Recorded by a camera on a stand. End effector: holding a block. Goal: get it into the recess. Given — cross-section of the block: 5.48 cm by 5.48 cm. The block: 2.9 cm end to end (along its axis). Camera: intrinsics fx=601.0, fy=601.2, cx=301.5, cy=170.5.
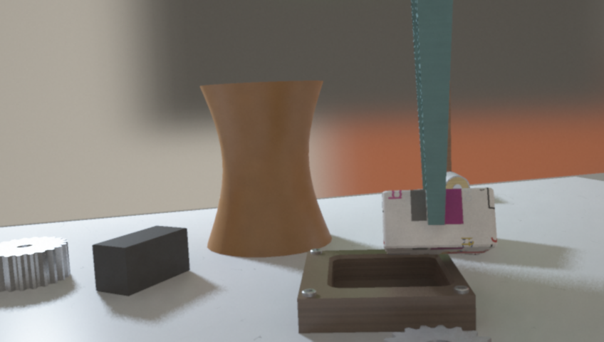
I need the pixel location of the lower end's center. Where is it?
(437,251)
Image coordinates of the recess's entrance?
(386,268)
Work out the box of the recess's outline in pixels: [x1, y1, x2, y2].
[330, 253, 452, 287]
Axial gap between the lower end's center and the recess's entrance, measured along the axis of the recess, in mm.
10.0 mm
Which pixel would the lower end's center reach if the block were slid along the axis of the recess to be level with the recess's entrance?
(437,269)
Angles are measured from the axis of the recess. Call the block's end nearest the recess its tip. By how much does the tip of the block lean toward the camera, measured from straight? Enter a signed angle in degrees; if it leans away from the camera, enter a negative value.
19°
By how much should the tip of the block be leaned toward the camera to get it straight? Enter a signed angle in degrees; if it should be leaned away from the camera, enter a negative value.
-19°
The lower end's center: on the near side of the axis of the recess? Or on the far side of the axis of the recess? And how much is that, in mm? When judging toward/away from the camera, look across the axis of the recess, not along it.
0.4 mm to the near side
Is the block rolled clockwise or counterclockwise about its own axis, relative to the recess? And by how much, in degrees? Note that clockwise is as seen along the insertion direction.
5° clockwise
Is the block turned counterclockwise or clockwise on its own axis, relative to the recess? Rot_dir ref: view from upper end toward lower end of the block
Clockwise
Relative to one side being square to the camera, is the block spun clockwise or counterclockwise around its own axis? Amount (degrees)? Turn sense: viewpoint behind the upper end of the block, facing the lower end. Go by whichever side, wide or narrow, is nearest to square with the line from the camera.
3° counterclockwise
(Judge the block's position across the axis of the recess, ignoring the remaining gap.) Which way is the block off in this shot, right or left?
It's off to the right.
